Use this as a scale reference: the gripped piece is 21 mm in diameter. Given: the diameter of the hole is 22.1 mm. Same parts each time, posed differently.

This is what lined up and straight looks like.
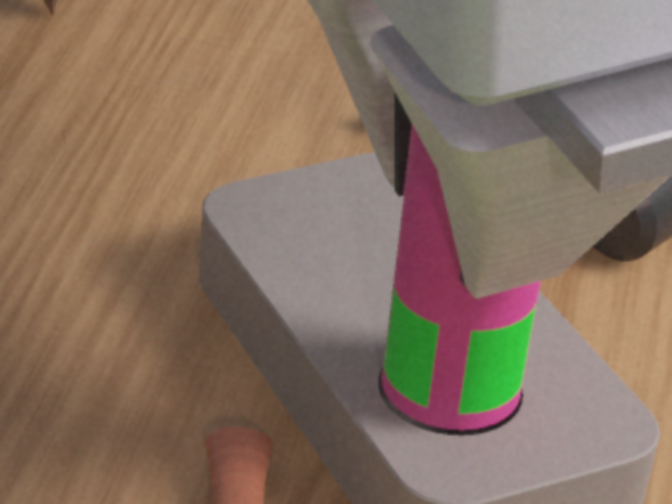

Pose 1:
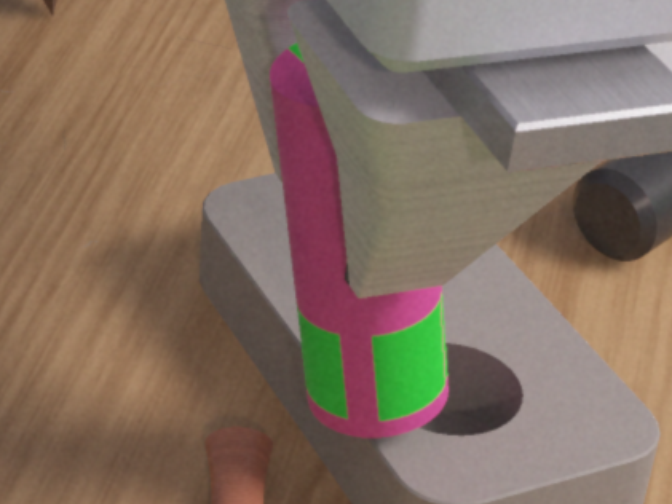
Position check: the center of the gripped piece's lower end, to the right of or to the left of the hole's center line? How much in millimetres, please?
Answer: left, 10.7 mm
